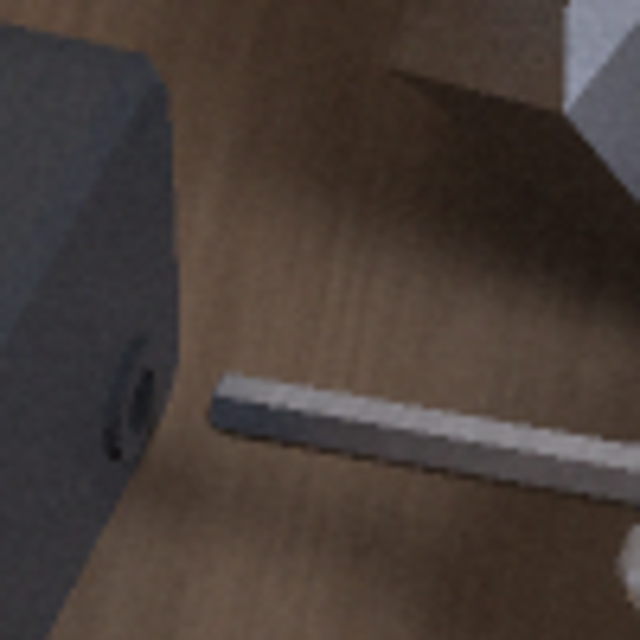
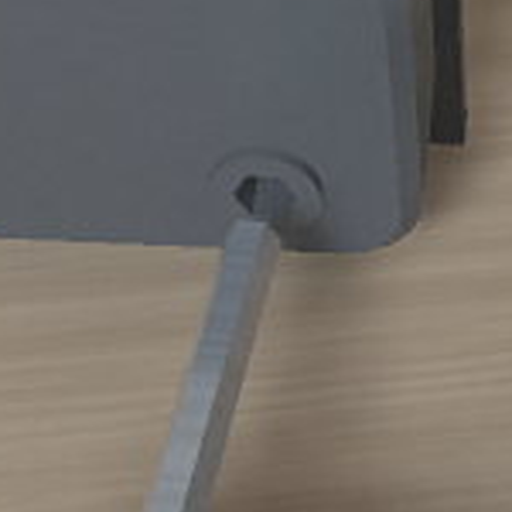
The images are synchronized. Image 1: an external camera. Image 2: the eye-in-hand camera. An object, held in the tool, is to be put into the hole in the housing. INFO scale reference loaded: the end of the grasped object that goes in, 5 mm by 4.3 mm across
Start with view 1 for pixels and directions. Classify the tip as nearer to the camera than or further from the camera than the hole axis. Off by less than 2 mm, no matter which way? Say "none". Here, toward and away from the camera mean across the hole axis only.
none
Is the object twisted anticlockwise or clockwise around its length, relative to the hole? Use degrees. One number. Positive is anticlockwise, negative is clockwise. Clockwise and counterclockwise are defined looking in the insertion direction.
+2
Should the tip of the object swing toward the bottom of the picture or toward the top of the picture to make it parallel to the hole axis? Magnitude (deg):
up, 3°
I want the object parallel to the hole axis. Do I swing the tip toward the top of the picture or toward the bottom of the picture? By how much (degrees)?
up, 3°
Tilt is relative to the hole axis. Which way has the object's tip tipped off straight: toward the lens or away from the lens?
Away from the lens, by 8°.
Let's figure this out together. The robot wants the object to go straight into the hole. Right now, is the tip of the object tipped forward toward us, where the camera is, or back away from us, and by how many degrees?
Back away from us, 8 degrees.
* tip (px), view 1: [219, 403]
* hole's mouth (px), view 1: [141, 401]
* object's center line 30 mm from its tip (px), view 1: [577, 467]
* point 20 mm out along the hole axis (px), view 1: [384, 457]
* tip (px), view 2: [254, 238]
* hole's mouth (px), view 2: [265, 196]
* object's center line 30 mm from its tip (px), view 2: [181, 487]
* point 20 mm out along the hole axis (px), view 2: [239, 372]
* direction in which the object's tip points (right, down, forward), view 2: [0.06, -0.77, 0.64]
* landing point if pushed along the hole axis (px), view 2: [262, 182]
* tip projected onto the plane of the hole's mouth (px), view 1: [140, 385]
